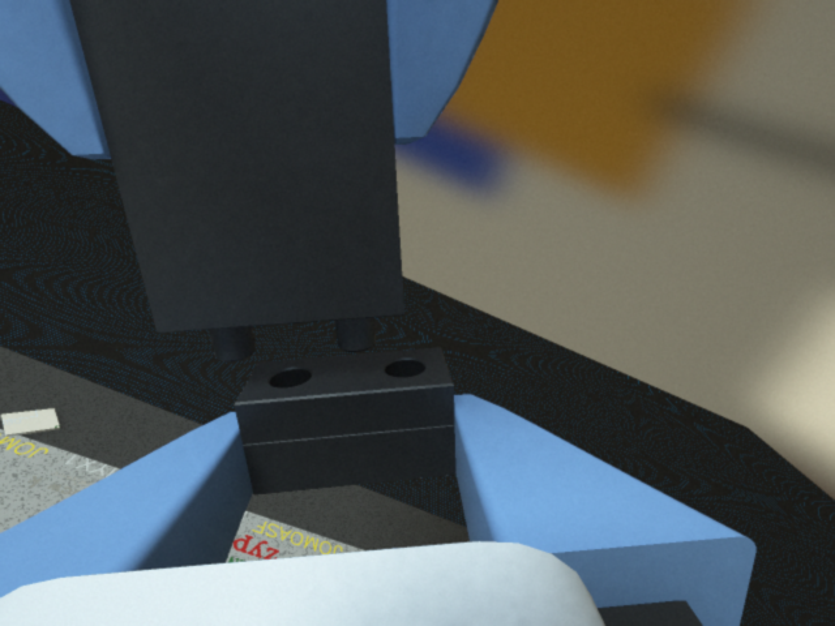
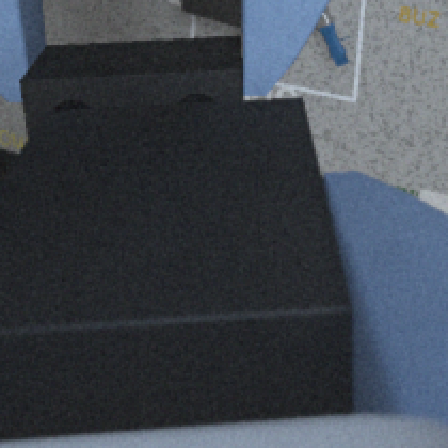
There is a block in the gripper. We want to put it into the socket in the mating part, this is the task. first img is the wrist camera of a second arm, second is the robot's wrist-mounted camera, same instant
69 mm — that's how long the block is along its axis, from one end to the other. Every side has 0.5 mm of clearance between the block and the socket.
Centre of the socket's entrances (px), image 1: (348, 372)
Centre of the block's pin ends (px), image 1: (297, 349)
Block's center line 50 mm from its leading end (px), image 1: (259, 100)
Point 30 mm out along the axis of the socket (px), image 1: (333, 243)
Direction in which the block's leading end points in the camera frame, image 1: [0.05, 0.94, 0.34]
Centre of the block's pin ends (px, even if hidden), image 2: (182, 124)
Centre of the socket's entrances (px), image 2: (135, 119)
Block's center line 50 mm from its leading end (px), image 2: (156, 279)
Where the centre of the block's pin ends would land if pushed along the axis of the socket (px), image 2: (184, 109)
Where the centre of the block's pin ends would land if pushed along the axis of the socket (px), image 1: (301, 379)
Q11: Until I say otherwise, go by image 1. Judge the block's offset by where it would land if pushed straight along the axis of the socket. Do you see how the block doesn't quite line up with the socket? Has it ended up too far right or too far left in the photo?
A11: It's ended up too far left.
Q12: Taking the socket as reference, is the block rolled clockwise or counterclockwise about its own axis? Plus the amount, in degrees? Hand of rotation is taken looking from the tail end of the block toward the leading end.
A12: 0°
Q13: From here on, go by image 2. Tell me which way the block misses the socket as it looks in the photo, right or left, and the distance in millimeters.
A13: Right, 10 millimeters
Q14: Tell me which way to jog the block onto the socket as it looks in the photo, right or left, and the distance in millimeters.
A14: Left, 10 millimeters
